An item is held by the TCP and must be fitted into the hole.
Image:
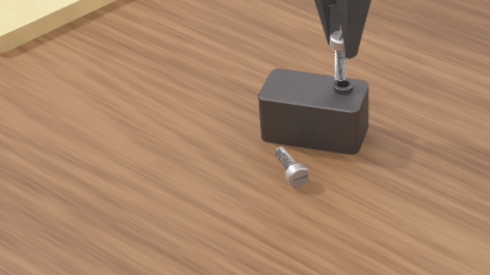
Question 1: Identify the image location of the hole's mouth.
[343, 84]
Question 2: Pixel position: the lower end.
[339, 77]
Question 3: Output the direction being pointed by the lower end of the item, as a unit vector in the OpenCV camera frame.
[-0.08, 0.74, 0.67]
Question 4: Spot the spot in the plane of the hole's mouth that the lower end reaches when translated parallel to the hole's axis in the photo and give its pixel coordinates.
[339, 79]
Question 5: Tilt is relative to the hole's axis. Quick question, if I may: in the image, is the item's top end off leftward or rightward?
It is off 2.8° rightward.
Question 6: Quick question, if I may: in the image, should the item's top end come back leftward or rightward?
It should come back 2.8° leftward.
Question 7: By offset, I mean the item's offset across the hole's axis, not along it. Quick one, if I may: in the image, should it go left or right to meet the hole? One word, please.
right
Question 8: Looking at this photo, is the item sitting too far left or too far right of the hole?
It's sitting too far left.
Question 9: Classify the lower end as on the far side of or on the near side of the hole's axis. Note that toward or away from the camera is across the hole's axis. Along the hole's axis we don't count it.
Far side
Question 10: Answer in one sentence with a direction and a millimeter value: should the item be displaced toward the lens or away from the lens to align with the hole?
It should be displaced 5.4 mm toward the lens.
